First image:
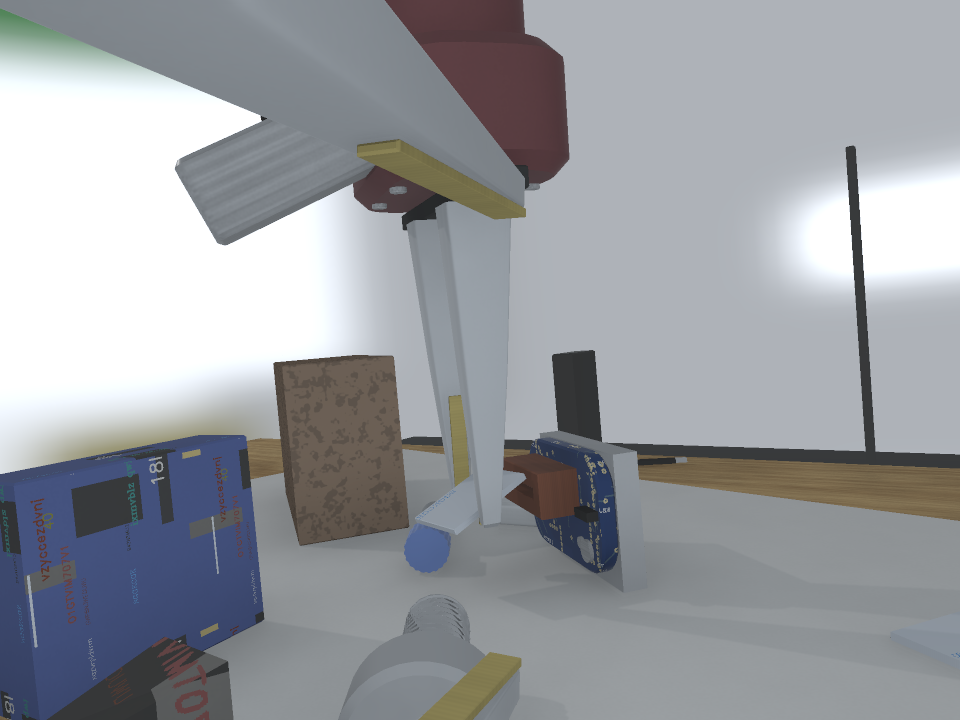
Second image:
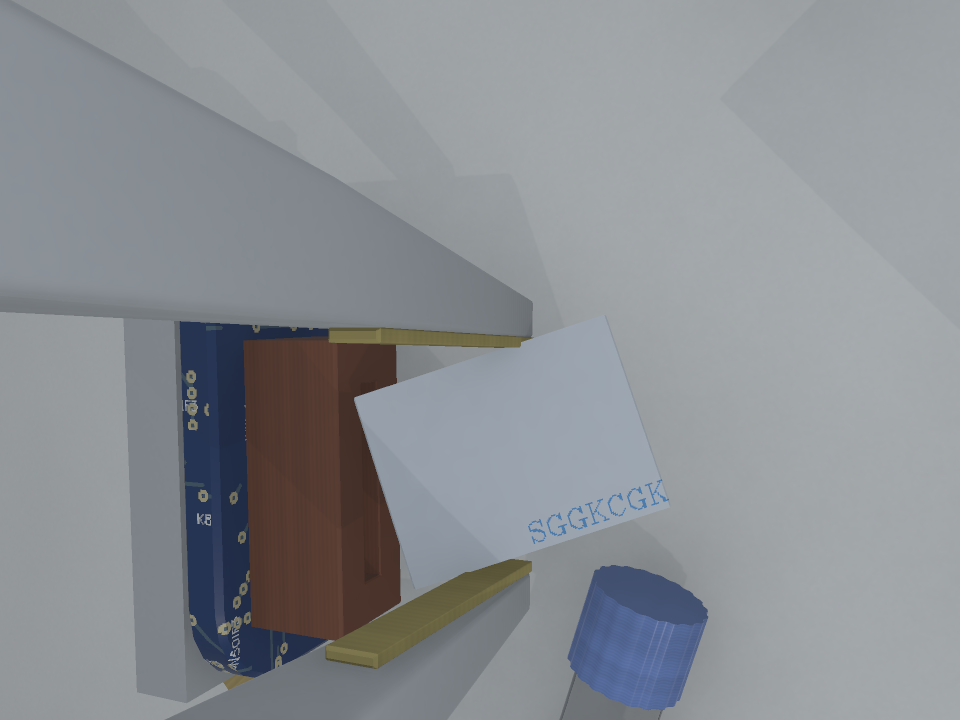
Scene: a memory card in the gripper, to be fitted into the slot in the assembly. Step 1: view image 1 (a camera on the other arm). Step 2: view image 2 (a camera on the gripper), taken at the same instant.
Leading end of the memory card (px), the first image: (503, 472)
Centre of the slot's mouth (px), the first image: (519, 487)
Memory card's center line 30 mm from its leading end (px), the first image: (439, 522)
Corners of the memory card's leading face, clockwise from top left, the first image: (482, 466), (524, 473), (526, 478), (484, 471)
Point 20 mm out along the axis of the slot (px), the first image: (464, 495)
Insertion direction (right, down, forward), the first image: [0.95, -0.09, 0.29]
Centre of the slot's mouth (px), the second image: (371, 481)
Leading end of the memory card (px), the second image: (384, 492)
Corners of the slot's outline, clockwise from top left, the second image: (361, 383), (376, 381), (380, 574), (365, 582)
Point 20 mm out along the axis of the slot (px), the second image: (514, 492)
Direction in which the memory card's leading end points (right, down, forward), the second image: [-0.95, 0.31, 0.03]
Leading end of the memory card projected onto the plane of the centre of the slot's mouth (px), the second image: (345, 489)
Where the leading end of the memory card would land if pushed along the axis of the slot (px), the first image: (518, 470)
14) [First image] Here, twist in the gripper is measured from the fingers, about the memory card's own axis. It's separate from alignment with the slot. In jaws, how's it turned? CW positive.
+4°
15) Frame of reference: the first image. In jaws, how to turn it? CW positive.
-4°
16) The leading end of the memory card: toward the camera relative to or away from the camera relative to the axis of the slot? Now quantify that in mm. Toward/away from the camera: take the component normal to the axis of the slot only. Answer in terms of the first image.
Toward, 1.4 mm
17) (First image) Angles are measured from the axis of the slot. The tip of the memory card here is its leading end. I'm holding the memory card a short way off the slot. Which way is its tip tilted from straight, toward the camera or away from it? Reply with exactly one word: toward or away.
away
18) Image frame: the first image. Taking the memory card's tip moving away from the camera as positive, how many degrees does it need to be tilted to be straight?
-14°
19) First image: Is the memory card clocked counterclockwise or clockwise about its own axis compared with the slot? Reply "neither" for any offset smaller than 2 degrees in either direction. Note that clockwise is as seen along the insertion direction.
Clockwise
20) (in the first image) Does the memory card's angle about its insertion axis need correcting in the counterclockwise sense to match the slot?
Yes.
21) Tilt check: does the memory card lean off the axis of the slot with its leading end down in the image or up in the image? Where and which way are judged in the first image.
Up
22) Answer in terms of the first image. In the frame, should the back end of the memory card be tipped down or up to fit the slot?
up
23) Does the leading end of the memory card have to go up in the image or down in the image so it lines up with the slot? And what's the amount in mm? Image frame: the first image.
Down, 5.8 mm
